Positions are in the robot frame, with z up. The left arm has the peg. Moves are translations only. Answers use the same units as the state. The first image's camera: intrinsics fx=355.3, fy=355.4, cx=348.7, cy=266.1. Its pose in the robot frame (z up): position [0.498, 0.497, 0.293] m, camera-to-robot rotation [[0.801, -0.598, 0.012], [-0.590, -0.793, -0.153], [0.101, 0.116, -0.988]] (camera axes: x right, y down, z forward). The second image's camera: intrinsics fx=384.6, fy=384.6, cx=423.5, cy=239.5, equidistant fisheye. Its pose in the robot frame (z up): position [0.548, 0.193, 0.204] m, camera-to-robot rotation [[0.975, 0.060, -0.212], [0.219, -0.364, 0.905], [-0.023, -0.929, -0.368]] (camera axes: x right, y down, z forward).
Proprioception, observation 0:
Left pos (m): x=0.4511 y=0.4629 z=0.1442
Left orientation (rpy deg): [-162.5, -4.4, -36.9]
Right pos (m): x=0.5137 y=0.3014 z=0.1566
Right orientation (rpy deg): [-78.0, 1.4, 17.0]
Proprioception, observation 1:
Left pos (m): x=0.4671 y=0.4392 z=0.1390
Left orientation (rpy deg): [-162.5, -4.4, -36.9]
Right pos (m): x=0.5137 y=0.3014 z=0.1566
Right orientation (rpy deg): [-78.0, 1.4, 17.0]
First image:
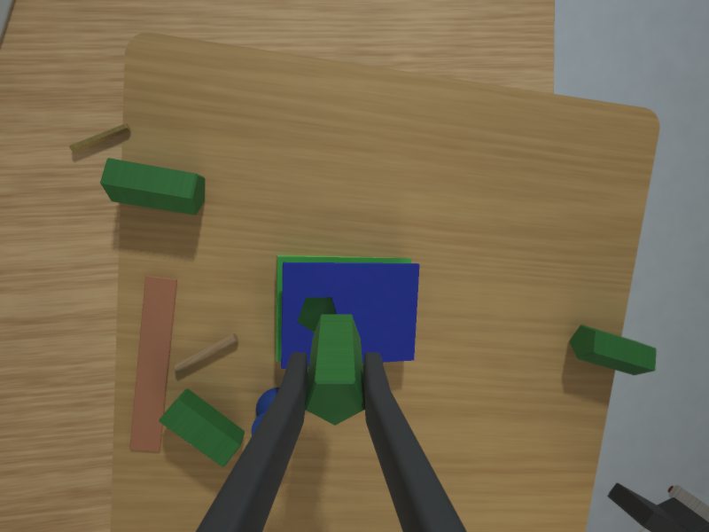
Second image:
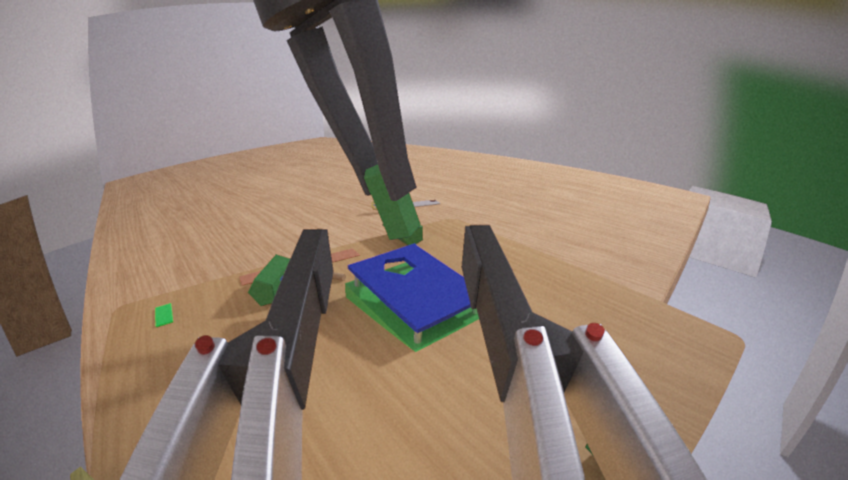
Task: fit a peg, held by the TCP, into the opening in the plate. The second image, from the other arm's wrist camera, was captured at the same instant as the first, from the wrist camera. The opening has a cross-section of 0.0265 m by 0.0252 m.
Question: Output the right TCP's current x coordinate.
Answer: 0.5137 m

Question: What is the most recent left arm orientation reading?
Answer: [-162.5, -4.4, -36.9]
